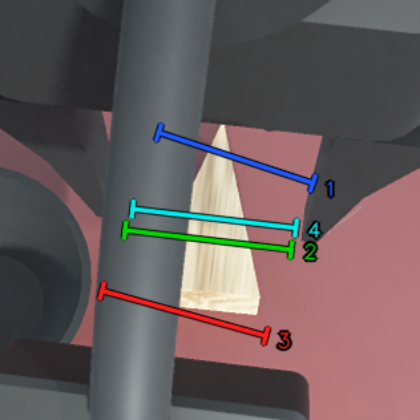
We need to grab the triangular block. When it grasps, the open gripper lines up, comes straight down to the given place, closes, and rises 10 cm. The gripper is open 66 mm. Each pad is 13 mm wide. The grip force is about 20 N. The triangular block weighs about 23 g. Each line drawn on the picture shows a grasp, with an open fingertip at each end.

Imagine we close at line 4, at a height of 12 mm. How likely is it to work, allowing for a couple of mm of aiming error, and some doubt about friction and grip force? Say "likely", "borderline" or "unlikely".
likely
